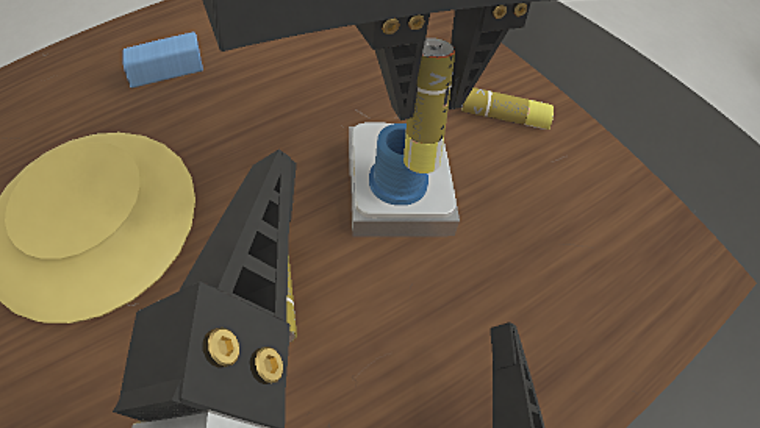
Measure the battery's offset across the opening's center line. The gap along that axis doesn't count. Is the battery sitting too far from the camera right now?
No
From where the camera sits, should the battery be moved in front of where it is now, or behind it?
behind
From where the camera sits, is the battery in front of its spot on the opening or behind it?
in front
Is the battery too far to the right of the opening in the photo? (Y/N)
Y
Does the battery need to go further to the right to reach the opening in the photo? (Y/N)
N
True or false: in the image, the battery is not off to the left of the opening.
True
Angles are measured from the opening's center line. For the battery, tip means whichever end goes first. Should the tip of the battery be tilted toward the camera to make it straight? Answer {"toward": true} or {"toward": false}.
{"toward": false}
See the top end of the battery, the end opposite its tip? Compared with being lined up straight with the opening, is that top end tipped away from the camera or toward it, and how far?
Away from the camera, 7 degrees.
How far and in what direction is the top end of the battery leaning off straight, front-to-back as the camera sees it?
7° away from the camera
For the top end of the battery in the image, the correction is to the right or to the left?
right
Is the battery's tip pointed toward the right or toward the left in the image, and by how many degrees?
Toward the right, 3°
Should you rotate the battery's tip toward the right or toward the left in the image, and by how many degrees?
Toward the left, 3°
